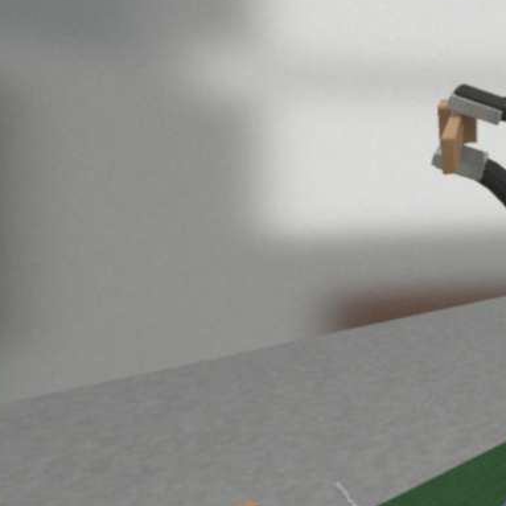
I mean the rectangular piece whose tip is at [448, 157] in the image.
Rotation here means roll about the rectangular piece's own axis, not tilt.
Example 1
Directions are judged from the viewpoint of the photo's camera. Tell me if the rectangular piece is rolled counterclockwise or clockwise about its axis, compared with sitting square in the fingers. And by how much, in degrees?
Counterclockwise, 19 deg

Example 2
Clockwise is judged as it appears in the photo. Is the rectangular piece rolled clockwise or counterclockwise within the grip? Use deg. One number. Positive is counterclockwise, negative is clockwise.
19
